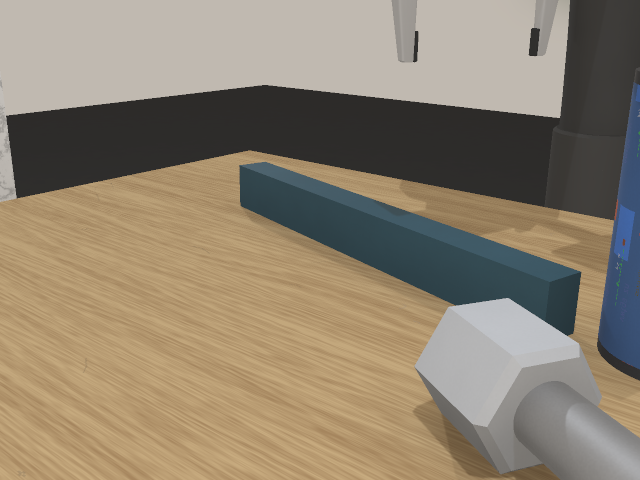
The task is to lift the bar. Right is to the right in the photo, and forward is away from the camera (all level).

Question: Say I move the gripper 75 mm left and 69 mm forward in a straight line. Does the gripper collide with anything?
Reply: No
